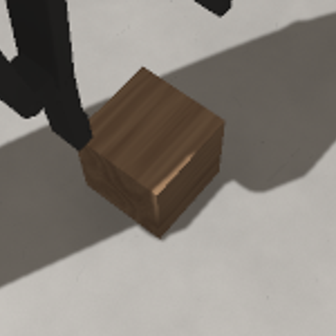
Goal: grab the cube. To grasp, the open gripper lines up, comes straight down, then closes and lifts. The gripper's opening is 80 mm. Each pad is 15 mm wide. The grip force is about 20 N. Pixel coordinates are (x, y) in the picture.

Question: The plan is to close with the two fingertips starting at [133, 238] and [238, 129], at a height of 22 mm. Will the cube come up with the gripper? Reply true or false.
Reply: true
